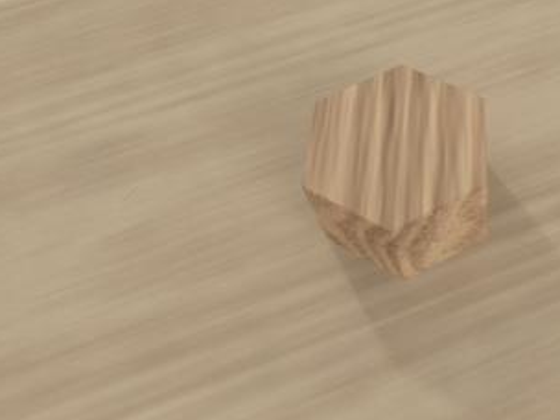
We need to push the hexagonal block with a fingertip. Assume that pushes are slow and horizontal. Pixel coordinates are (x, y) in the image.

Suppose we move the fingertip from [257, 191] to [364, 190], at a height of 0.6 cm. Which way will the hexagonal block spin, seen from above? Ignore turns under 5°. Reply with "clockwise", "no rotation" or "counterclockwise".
no rotation
